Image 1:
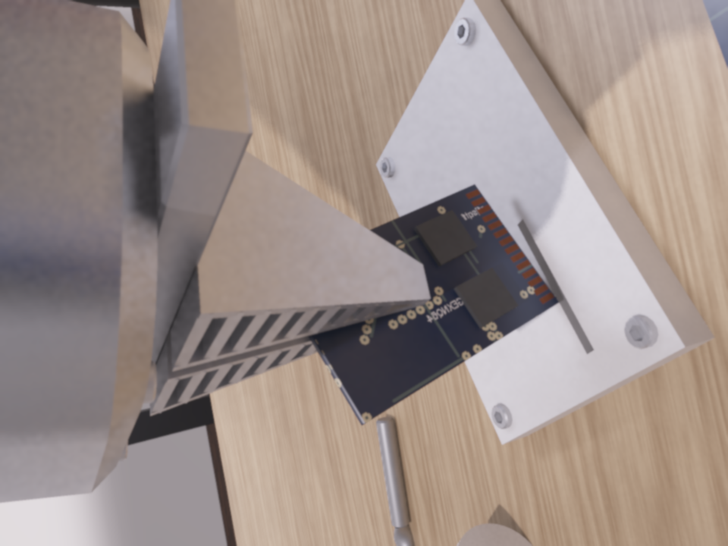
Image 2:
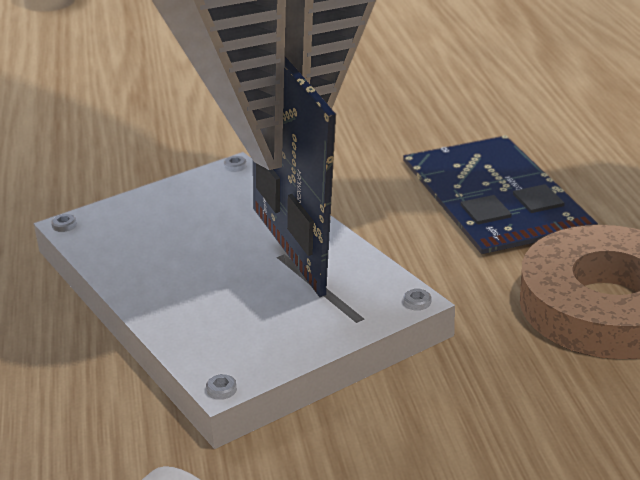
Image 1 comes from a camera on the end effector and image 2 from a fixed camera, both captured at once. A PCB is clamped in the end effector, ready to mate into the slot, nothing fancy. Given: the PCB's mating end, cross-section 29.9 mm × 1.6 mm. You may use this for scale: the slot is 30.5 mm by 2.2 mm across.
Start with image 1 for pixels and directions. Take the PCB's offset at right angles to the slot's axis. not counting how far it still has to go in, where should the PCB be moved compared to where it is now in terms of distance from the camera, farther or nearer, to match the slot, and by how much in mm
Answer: nearer, 5 mm
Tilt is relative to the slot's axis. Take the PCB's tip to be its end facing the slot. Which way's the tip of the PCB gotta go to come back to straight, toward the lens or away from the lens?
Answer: Toward
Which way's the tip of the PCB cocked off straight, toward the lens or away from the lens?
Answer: Away
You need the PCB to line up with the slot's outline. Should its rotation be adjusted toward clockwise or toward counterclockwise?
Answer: It should be adjusted toward counterclockwise.
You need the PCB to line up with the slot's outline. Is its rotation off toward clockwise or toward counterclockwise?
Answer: It's off toward clockwise.
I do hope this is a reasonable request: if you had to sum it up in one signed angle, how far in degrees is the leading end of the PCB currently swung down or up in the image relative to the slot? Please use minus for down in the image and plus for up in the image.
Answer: +14.2°
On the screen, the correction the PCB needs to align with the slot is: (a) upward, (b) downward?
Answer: (b) downward
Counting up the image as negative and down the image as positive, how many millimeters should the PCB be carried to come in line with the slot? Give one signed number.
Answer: +10 mm
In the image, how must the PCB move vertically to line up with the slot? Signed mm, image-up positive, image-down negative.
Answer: -10 mm
